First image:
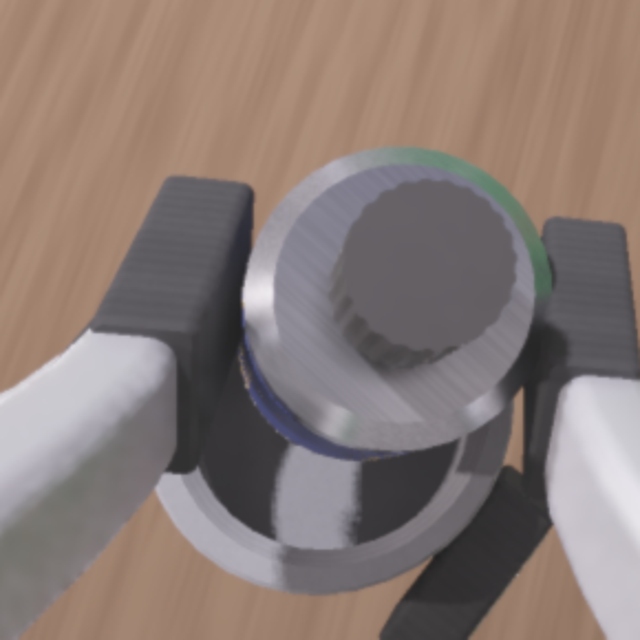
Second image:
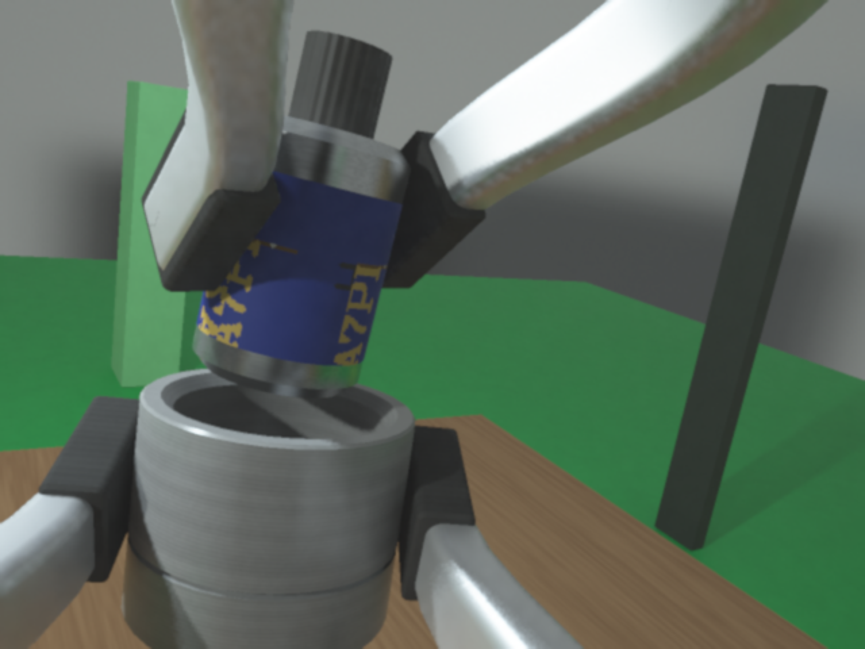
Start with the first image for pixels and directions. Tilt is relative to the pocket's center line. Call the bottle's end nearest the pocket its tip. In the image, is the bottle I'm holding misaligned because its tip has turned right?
No
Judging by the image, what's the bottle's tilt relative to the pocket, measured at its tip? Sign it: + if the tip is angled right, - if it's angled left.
-4°
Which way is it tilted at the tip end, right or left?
left
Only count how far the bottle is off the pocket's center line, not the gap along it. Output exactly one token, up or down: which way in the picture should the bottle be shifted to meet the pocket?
down
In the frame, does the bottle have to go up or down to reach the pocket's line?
It has to go down in the frame.
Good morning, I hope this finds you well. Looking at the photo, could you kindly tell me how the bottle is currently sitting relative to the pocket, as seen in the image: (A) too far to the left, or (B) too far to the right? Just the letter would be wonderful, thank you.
B
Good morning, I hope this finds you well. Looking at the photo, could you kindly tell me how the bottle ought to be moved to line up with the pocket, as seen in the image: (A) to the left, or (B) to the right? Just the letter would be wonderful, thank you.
A
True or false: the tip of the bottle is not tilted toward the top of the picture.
False
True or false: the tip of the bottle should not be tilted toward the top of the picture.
True
